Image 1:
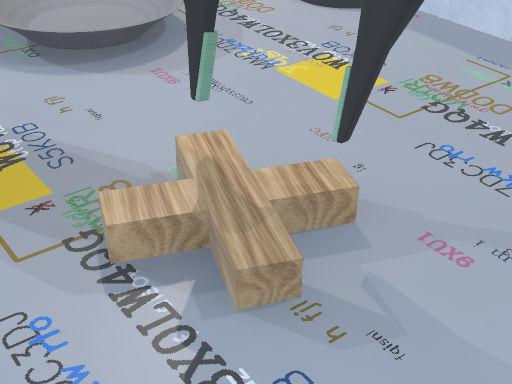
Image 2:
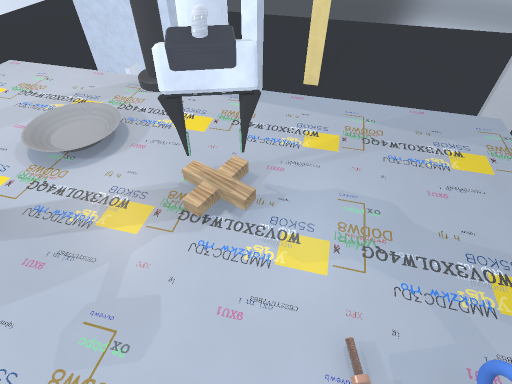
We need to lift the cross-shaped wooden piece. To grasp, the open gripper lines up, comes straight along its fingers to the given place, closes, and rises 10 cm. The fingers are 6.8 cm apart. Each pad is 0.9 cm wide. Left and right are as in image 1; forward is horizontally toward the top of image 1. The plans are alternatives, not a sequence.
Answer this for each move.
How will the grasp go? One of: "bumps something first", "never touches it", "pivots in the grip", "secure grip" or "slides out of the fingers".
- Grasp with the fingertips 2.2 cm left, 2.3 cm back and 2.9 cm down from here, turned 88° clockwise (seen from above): secure grip
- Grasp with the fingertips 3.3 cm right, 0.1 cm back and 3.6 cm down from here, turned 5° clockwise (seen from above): slides out of the fingers
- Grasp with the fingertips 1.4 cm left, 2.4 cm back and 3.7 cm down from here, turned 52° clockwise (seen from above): bumps something first
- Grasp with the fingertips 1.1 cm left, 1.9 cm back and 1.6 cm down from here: never touches it
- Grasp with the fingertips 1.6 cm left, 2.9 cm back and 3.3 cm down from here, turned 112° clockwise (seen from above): bumps something first
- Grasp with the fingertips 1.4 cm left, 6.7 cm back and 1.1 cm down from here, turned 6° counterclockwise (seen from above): never touches it
